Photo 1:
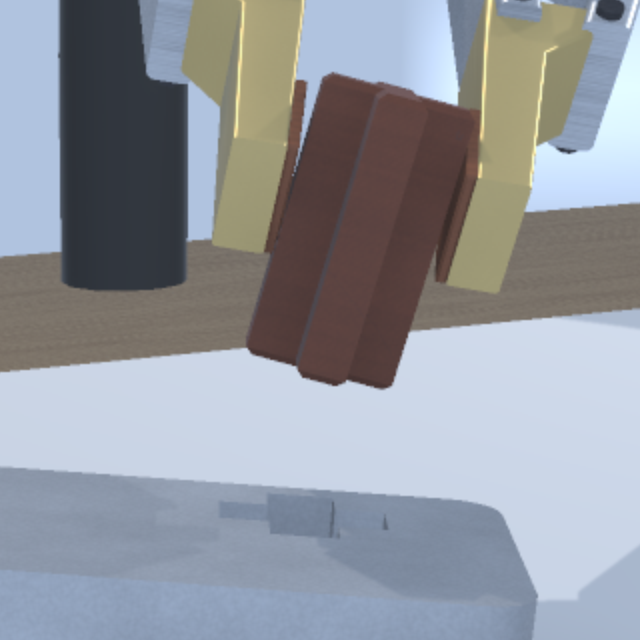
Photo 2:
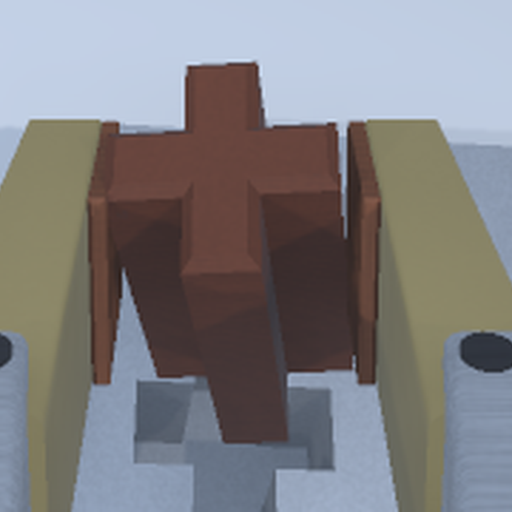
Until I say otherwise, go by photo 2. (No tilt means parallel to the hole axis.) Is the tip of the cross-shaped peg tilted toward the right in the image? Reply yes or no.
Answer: yes
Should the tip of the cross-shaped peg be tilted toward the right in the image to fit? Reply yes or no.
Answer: no
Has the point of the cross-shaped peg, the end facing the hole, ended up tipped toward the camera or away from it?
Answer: Away from it
